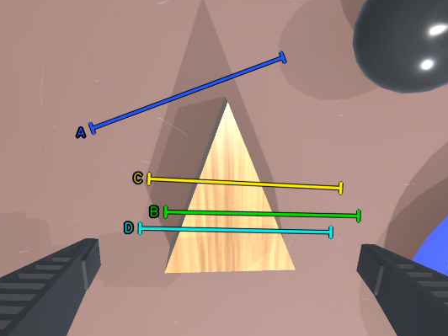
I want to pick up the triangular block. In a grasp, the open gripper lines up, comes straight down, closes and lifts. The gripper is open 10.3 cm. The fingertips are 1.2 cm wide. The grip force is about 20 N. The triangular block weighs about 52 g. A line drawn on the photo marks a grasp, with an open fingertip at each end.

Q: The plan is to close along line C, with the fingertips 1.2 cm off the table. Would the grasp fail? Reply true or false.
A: false
